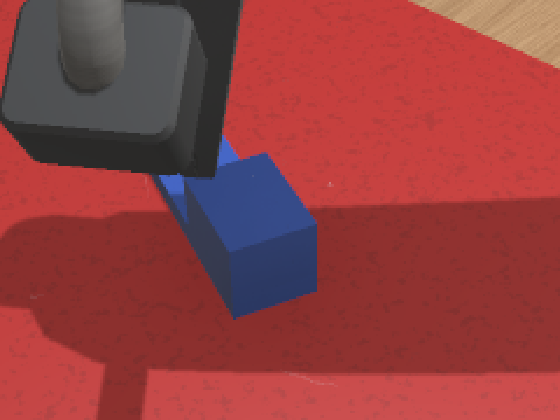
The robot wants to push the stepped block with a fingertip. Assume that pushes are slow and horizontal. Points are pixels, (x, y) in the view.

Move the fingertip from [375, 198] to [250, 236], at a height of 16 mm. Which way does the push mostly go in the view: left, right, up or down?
left

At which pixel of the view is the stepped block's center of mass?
[236, 218]

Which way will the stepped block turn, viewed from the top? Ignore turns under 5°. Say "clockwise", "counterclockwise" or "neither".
clockwise
